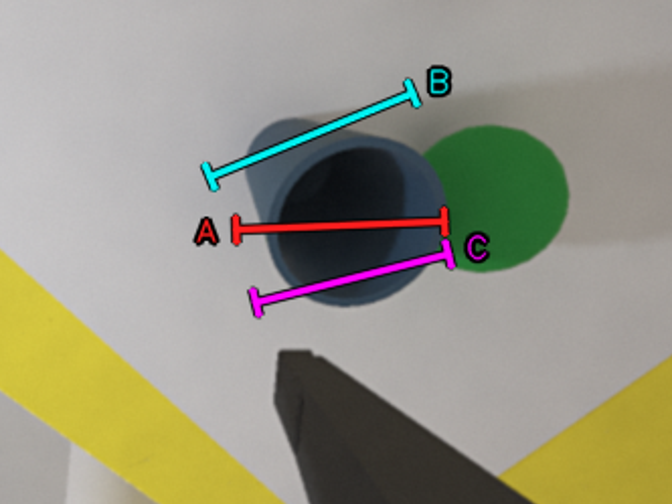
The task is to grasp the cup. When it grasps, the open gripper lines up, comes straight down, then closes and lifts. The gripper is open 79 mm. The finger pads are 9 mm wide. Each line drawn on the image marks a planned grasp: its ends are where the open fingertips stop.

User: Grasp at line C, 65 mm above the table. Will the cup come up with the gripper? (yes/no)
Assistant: no
